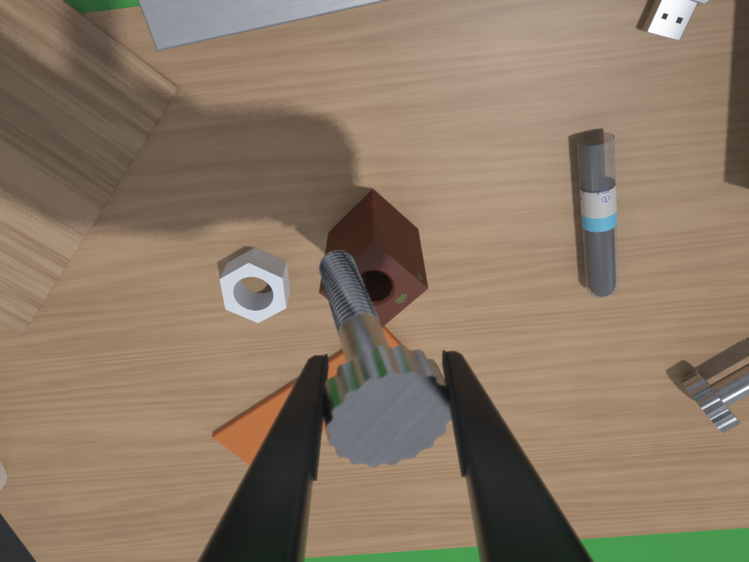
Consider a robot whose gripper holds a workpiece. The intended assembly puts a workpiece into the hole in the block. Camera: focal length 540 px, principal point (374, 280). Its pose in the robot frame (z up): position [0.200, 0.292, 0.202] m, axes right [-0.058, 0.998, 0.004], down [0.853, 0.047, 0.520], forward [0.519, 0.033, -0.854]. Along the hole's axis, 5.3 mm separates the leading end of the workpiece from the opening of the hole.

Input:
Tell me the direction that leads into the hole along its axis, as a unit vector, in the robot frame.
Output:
[0.00, 0.00, -1.00]

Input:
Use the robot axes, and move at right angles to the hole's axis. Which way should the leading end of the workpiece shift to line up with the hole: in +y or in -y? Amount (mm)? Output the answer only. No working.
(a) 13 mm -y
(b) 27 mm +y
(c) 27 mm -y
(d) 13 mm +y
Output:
d

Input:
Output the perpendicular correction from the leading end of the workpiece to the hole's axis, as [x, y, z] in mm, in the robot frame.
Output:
[11.2, 12.6, 0.0]

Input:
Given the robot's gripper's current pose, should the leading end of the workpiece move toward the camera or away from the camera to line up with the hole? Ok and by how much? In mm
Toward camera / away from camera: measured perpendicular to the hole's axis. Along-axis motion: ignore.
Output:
Away, 11 mm

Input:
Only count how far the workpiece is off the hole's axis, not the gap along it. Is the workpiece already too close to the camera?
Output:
Yes

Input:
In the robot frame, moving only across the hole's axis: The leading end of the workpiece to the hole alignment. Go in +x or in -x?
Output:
+x

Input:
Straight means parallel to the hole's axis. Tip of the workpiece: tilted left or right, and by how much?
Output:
Left by 13°

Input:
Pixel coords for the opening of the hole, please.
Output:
(373, 287)

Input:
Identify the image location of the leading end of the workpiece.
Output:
(336, 265)

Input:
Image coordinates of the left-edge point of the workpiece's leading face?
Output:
(318, 266)

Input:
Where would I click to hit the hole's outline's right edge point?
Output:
(392, 288)

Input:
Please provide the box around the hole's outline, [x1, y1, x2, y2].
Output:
[355, 272, 392, 303]

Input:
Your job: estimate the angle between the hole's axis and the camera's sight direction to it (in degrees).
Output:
32°

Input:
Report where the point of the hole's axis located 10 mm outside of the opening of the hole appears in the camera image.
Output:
(373, 304)

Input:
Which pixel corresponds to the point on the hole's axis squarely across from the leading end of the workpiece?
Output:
(373, 296)

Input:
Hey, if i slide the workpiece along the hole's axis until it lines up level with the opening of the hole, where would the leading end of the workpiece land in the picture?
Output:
(337, 257)
